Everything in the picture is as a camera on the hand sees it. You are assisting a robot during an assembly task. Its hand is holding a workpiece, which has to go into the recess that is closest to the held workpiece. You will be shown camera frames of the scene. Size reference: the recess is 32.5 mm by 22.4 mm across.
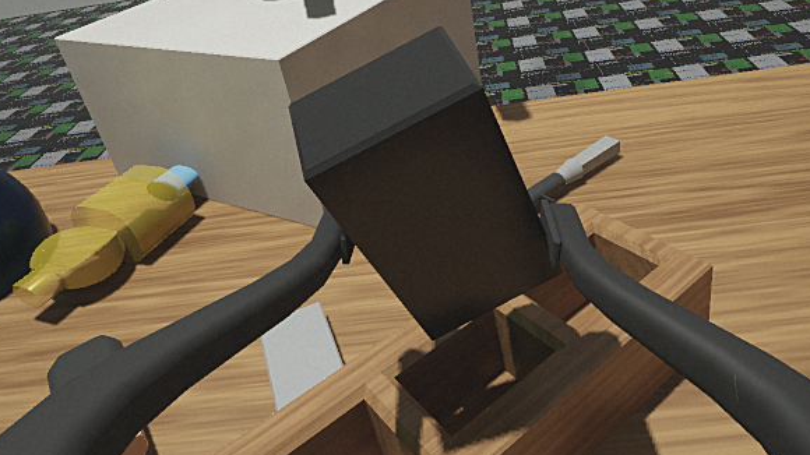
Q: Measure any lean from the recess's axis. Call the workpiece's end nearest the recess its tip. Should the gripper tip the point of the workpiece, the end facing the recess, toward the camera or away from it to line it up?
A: Toward the camera
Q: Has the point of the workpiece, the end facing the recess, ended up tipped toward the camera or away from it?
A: Away from it
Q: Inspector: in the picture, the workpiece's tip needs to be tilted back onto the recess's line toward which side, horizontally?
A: Left
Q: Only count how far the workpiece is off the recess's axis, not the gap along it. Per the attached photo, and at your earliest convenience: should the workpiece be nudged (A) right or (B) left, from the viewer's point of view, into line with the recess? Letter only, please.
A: B
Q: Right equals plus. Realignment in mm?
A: -5.2 mm
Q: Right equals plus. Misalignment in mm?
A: 5.2 mm
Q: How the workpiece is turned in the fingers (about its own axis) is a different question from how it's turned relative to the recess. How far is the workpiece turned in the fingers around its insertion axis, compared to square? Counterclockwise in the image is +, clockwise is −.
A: 20°
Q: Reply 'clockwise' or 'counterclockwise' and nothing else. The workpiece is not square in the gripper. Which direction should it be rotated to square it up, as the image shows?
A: clockwise
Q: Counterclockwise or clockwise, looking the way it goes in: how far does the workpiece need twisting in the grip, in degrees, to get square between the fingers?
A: clockwise, 20 degrees
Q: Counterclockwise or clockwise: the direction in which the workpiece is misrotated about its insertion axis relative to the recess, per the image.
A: clockwise
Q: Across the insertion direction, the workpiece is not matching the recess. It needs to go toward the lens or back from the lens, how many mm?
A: Toward the lens, 3.1 mm.
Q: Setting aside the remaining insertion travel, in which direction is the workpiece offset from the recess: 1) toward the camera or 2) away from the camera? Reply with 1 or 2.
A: 2
